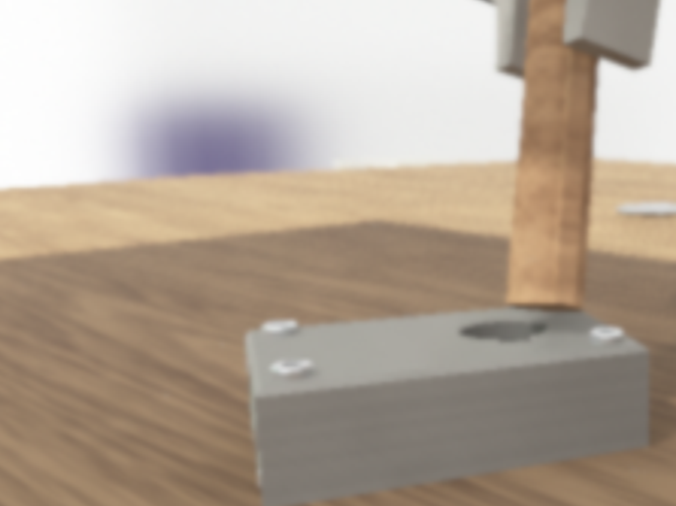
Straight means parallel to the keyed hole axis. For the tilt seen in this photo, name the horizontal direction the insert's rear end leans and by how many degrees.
Right, 6°
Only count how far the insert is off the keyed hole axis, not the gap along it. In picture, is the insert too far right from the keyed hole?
Yes
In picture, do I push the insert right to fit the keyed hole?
No
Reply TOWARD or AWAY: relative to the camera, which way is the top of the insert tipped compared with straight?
AWAY
